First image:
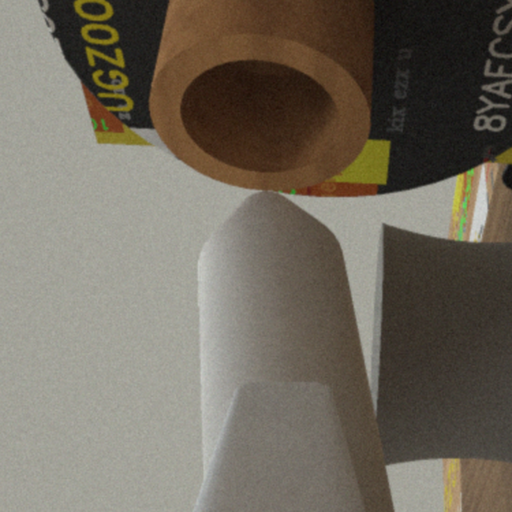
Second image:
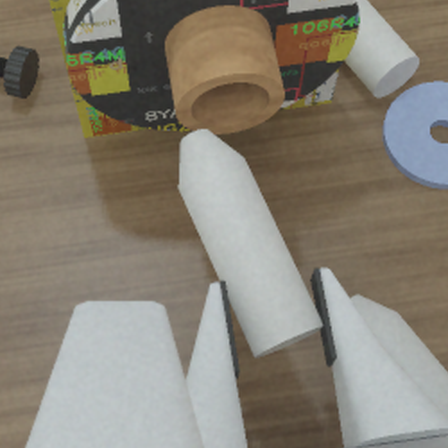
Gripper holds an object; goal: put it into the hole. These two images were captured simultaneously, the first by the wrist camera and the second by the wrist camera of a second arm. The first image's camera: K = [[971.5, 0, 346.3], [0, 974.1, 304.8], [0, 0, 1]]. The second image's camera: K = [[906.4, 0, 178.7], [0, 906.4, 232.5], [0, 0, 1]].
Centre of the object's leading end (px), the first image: [265, 215]
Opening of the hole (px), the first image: [260, 120]
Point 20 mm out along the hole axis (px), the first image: [247, 228]
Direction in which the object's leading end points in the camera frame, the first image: [-0.13, -0.67, 0.73]
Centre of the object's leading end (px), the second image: [194, 136]
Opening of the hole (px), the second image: [230, 105]
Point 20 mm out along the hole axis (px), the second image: [241, 164]
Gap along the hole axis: 8.3 mm
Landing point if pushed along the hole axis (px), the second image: [190, 112]
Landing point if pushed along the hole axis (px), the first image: [270, 173]
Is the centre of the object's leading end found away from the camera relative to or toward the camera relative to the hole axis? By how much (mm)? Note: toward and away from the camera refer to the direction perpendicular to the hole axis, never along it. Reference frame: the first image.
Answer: Away, 11.7 mm
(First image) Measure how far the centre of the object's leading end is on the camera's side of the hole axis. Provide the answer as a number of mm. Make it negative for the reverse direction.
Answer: -11.7
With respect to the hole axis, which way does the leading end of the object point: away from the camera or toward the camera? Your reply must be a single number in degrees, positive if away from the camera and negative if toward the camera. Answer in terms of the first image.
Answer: 16
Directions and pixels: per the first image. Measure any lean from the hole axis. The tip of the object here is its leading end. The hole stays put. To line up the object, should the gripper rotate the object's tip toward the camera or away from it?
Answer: Rotate the tip 16° toward the camera.
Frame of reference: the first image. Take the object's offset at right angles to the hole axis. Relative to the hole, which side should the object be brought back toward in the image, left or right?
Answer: Left
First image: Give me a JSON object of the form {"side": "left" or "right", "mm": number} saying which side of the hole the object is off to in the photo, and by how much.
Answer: {"side": "right", "mm": 2.4}
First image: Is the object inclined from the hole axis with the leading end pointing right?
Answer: No
